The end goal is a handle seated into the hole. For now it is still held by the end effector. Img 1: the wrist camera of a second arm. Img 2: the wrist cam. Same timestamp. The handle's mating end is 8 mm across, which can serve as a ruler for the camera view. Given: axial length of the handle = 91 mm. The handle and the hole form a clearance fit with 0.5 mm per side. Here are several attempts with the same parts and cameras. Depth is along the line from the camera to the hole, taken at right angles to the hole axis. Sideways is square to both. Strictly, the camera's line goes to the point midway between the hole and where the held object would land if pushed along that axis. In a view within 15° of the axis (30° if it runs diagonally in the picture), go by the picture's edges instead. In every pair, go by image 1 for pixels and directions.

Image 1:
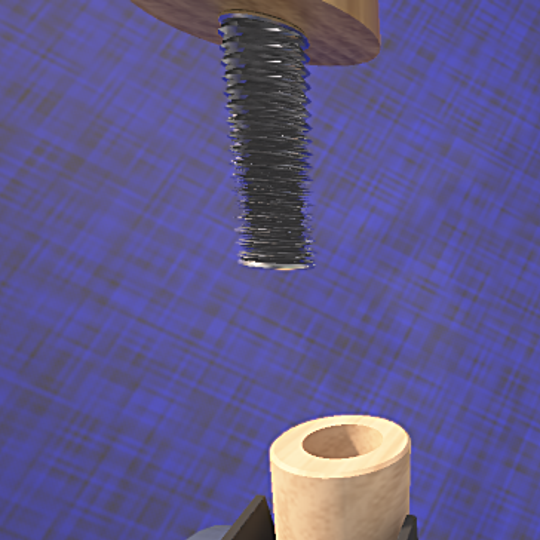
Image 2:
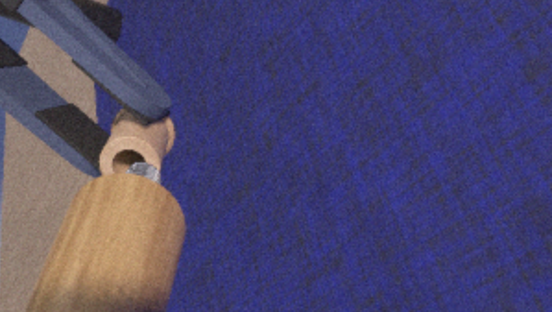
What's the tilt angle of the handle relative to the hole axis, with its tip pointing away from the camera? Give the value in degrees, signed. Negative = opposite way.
0
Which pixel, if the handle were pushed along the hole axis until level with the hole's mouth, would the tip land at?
(287, 426)

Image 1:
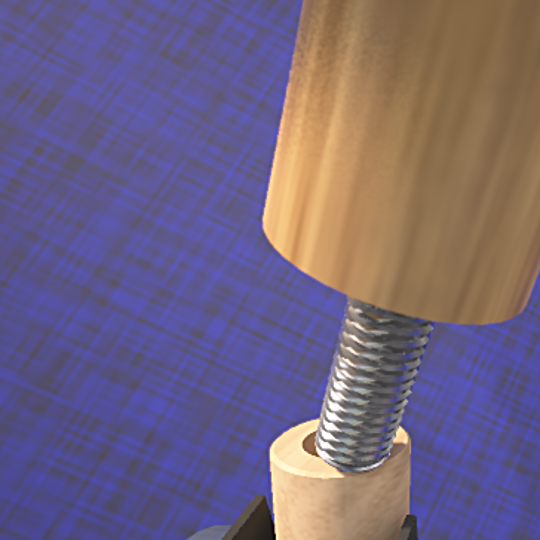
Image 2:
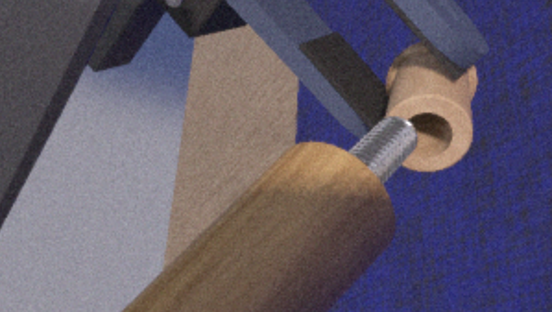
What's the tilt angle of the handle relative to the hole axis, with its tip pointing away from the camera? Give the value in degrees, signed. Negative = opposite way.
19
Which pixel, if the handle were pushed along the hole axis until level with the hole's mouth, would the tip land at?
(353, 458)

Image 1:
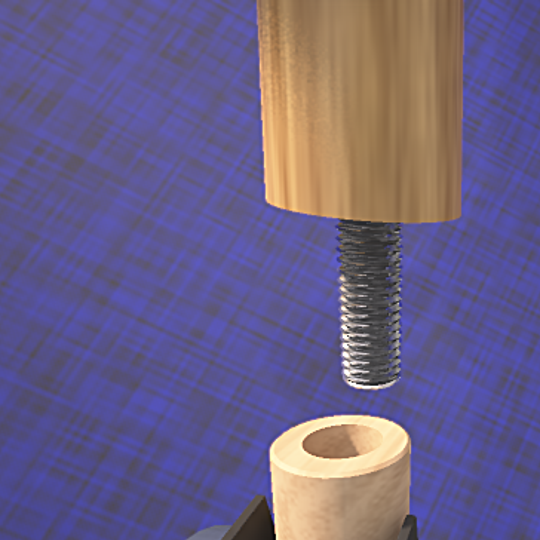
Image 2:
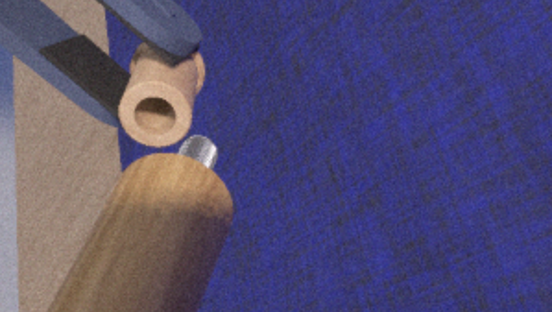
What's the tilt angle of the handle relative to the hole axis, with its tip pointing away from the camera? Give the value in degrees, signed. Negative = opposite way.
9
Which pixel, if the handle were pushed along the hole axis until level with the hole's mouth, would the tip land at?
(372, 404)

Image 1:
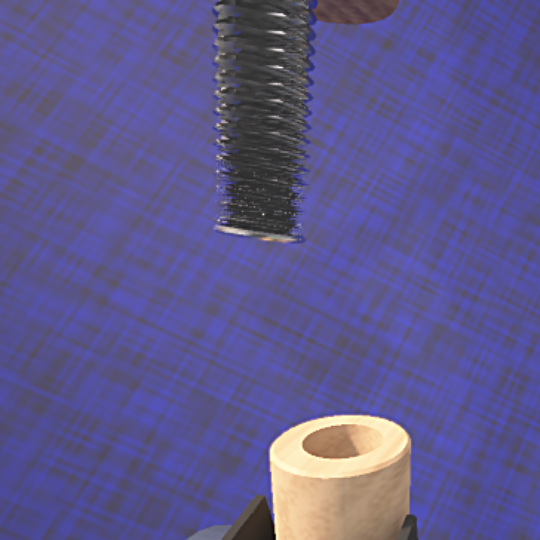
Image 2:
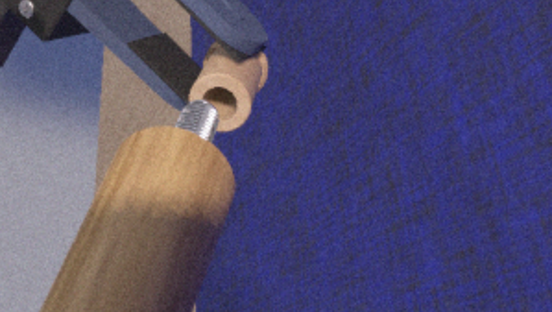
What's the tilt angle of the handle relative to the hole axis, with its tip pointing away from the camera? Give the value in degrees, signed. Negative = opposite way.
0
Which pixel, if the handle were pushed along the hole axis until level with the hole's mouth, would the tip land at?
(275, 450)

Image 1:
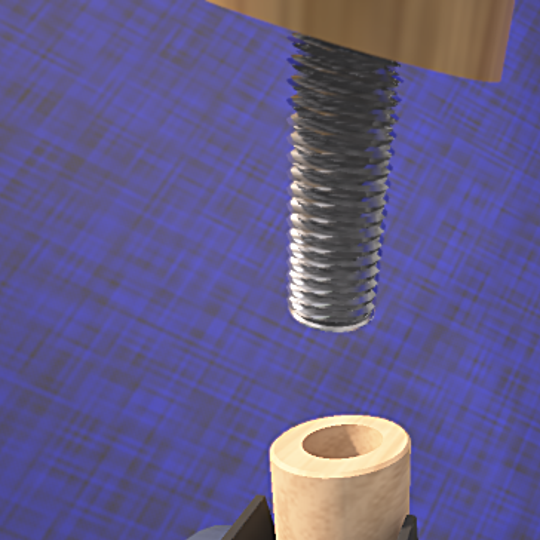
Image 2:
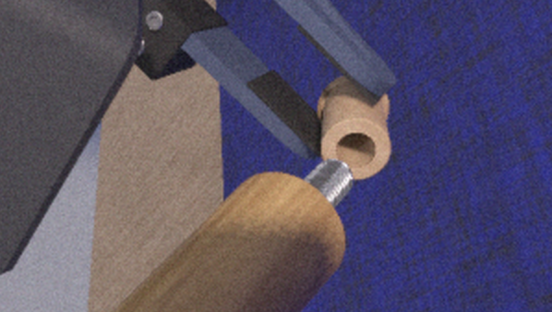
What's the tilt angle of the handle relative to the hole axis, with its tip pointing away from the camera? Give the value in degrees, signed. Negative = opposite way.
21
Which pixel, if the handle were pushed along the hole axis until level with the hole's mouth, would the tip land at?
(336, 461)
